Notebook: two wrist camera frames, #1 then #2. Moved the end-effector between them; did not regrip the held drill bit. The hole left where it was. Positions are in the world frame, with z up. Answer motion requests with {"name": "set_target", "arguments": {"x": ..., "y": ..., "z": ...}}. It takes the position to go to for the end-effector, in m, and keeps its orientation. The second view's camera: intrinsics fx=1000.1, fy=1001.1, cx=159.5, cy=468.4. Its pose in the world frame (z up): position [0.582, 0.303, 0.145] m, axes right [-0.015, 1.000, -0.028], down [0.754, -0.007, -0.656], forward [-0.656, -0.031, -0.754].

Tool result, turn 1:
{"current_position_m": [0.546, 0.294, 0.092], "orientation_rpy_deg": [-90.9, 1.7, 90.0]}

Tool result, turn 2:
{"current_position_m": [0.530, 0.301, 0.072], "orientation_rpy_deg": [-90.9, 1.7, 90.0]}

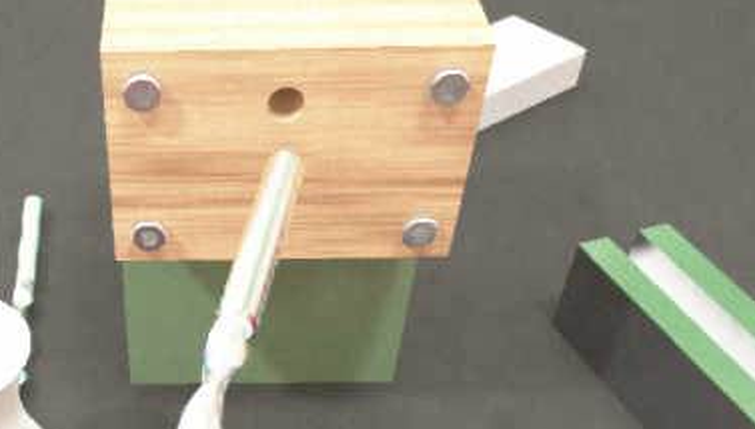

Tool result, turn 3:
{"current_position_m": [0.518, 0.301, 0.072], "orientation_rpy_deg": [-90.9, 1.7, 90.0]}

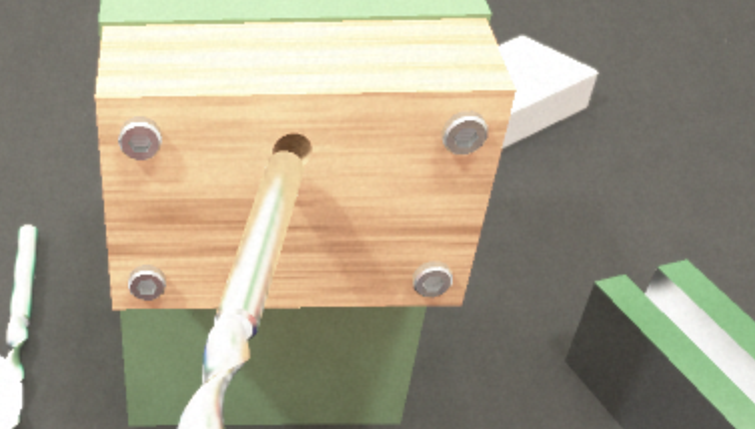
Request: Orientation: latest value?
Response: [-90.9, 1.7, 90.0]
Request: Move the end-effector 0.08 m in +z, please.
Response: {"name": "set_target", "arguments": {"x": 0.518, "y": 0.301, "z": 0.152}}
